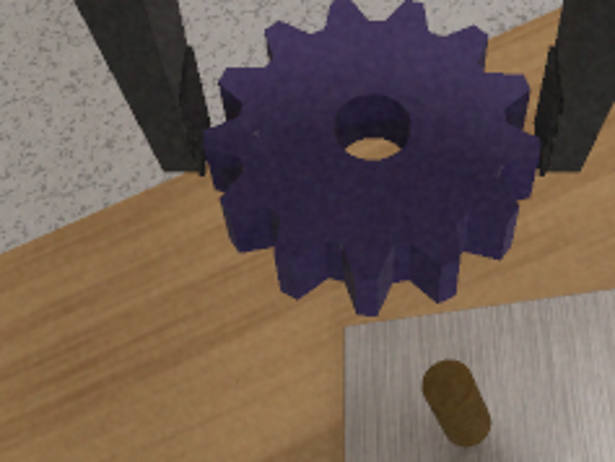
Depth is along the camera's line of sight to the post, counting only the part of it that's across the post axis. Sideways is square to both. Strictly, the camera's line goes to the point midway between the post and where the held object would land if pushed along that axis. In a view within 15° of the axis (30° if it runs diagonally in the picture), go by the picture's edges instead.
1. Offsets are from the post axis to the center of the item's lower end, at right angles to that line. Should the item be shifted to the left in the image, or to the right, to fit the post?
It should be shifted to the left.

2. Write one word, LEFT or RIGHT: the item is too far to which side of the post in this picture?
RIGHT

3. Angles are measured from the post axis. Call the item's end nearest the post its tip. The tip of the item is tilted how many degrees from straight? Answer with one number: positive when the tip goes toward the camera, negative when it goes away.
-9°

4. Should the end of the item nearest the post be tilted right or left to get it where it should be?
right
